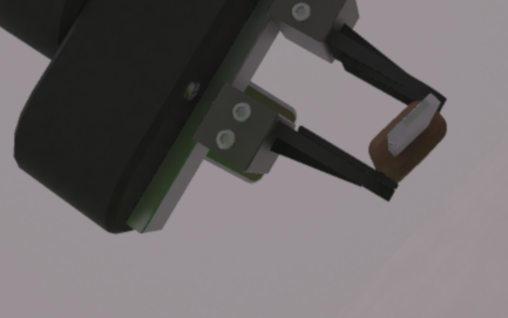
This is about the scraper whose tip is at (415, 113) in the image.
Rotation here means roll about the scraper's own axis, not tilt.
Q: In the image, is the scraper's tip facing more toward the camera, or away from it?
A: toward

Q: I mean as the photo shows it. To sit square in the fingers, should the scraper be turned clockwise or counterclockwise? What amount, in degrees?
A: 16.2° counterclockwise

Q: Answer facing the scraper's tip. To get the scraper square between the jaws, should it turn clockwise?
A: no
